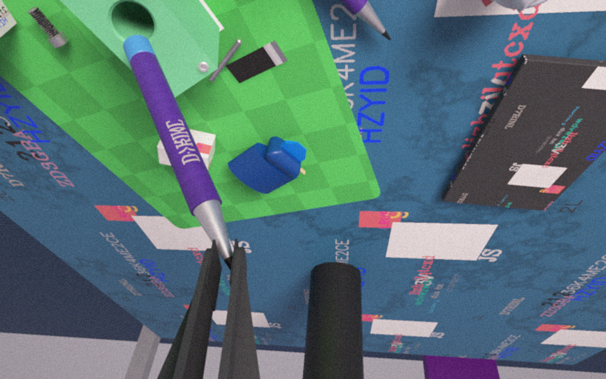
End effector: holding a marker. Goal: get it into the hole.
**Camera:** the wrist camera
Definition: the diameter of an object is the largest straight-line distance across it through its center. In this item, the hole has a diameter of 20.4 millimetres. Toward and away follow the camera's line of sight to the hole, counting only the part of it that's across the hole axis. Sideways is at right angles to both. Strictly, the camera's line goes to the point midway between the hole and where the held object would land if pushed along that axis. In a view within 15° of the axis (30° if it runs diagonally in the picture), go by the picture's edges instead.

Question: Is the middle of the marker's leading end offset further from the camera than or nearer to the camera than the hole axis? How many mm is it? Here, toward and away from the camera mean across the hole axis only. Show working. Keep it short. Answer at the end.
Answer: Leading end at [136, 44], hole at [132, 23]
Gap along the axis ≈ 7.7 mm
Pushed straight in, it lands at [139, 38]
Its miss has a component of 9.8 px further from the camera
Scale that way ≈ 1.78 px/mm
Offset = 9.8 / 1.78 = 5.5 mm
So: 5.5 mm further

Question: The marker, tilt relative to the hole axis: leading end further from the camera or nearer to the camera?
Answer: Nearer

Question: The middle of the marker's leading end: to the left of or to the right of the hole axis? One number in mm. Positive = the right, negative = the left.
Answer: 5.5
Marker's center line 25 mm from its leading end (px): [151, 79]
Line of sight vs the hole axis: 24°
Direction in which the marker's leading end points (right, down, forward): [-0.46, -0.81, 0.36]
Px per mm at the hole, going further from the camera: 1.8
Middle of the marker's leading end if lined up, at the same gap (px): [129, 29]
